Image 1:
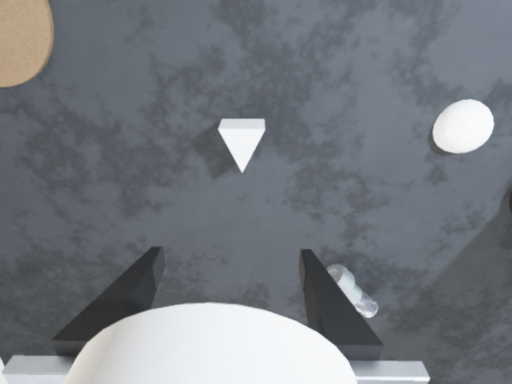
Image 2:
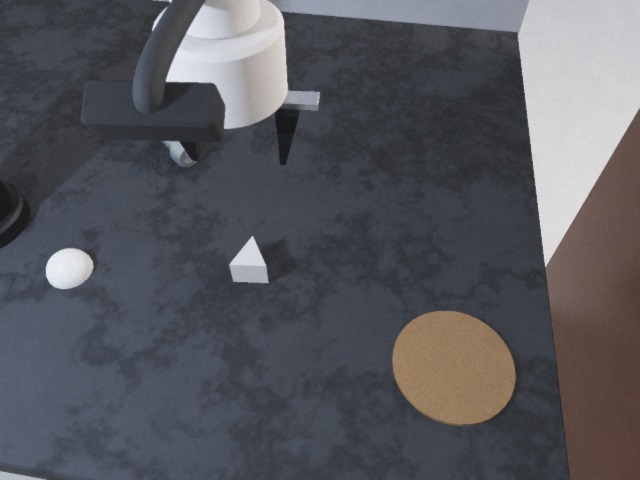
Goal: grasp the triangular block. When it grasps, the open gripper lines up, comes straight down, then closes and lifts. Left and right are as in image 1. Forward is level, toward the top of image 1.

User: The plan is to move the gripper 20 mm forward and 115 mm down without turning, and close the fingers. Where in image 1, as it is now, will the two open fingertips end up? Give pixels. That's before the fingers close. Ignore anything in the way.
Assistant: [200, 140] and [283, 141]

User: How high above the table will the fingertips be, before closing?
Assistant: 17 mm

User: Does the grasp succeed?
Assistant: Yes.
